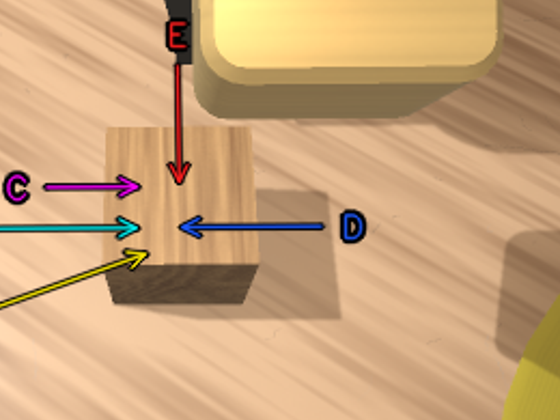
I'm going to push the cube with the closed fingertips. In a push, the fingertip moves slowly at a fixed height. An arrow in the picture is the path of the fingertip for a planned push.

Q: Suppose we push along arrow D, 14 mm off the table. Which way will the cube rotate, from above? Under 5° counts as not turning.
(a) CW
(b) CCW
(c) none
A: c
